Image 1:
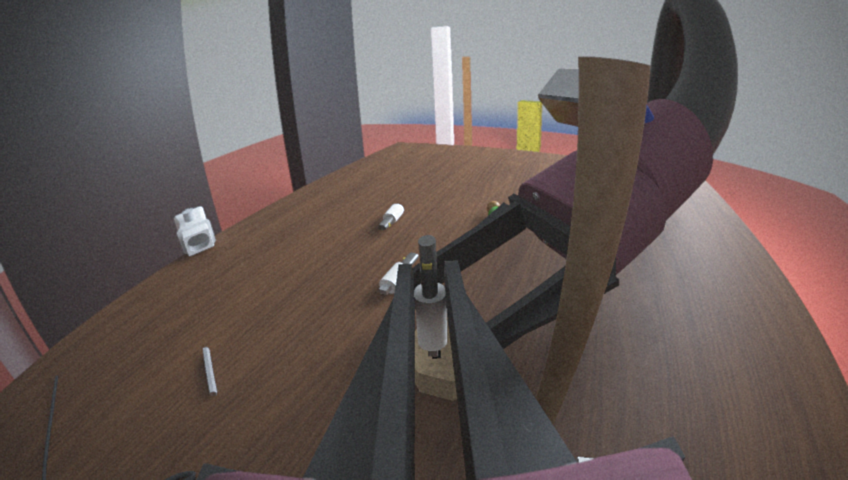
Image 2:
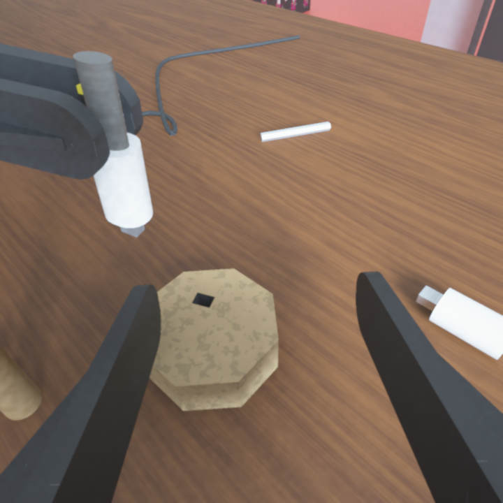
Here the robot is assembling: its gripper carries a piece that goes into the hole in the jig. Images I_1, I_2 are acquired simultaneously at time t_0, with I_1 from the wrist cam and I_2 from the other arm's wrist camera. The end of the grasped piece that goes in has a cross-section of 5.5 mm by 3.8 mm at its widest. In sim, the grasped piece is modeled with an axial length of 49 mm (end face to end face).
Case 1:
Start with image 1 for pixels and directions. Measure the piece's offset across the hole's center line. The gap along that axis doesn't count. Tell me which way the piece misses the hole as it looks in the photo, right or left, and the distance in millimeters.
Left, 1 millimeter

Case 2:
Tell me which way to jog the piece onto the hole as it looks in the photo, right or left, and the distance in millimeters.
Right, 1 millimeter

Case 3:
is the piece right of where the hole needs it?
no

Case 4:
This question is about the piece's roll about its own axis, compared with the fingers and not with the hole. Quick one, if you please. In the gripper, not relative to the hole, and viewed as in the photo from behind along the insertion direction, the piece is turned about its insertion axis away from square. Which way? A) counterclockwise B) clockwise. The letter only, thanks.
B

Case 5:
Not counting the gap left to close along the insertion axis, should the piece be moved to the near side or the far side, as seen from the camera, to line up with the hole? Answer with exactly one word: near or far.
far

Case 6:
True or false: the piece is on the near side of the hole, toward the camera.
True

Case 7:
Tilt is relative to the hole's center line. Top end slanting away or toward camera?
away

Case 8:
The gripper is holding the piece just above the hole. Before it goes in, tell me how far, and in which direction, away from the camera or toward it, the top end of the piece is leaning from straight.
4.1 degrees, away from the camera

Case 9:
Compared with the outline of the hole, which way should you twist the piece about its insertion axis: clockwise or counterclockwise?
Twist it counterclockwise.
